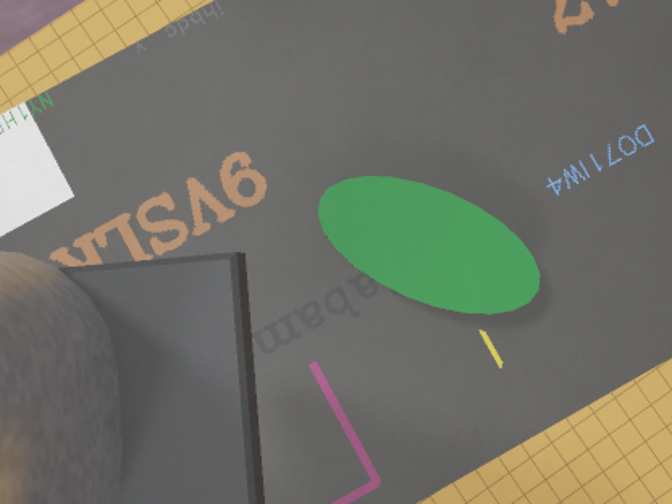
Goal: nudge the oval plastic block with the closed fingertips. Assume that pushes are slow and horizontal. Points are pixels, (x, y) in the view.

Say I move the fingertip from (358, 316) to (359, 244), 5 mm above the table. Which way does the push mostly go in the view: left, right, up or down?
up

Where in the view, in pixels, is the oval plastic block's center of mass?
(425, 245)

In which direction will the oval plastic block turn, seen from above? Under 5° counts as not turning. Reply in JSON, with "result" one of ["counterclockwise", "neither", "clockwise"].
{"result": "clockwise"}
